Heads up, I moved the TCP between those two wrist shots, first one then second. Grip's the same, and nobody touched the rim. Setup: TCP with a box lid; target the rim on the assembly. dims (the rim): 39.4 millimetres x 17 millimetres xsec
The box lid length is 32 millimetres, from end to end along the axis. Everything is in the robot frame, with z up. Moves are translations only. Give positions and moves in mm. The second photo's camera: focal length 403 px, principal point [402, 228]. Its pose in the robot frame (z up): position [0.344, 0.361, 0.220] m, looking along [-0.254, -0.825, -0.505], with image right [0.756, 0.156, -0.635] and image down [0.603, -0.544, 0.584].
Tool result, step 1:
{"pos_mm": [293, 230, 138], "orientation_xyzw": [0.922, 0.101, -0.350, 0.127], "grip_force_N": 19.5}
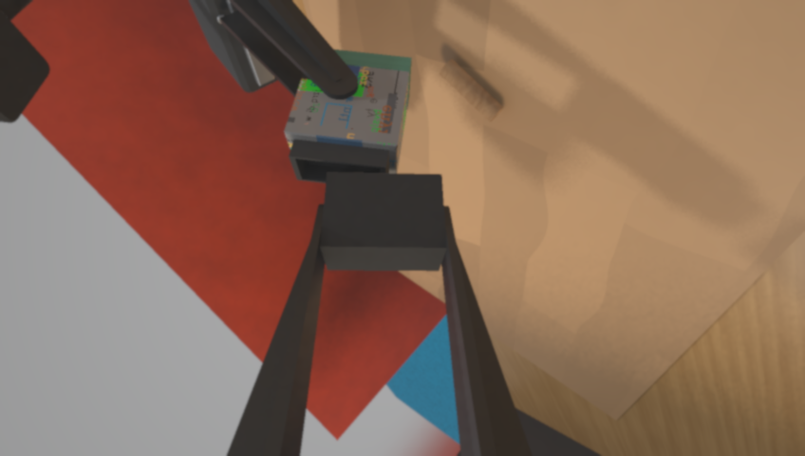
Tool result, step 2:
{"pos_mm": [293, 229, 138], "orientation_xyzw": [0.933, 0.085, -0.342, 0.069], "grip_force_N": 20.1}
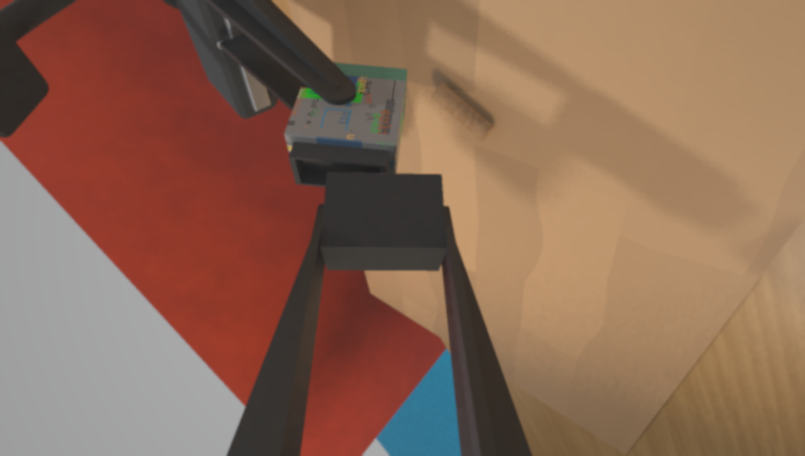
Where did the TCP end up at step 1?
[293, 230, 138]
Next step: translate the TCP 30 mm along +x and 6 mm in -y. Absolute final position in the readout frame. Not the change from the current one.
[323, 223, 138]
